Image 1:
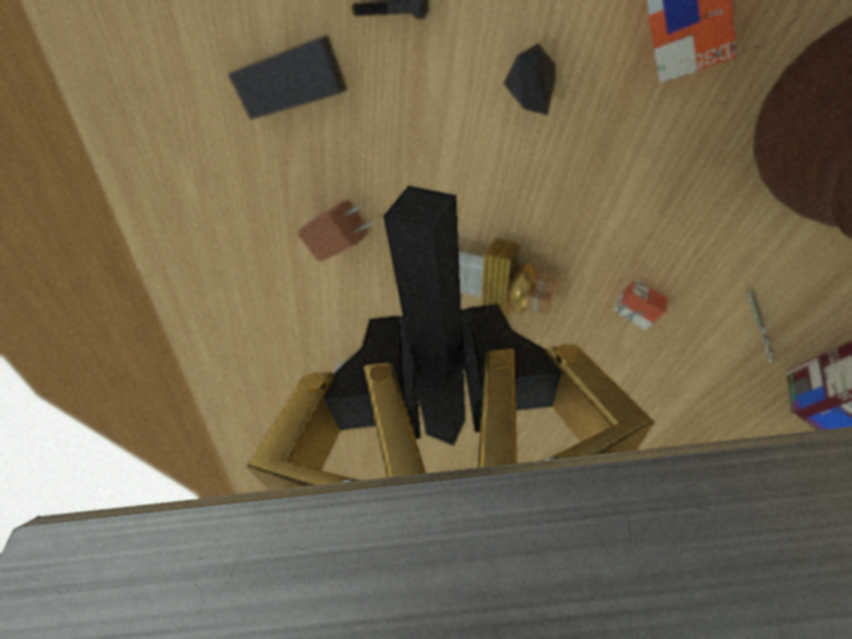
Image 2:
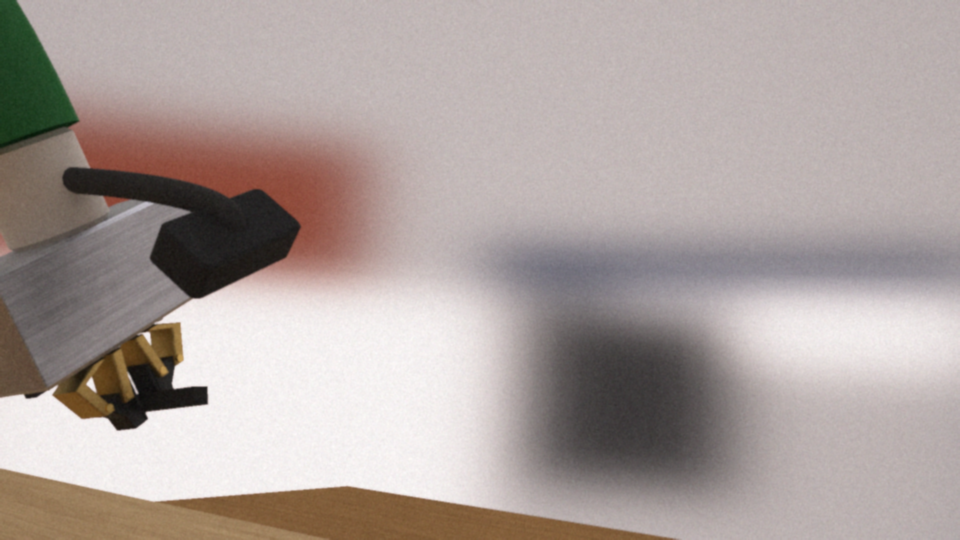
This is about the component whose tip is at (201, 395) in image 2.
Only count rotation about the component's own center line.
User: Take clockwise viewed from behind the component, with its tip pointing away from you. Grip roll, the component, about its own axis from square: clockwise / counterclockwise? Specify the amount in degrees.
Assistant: Counterclockwise, 30°
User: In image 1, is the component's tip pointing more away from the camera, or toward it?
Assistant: Toward
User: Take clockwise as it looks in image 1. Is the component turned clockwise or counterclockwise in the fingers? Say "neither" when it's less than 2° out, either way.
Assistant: Clockwise
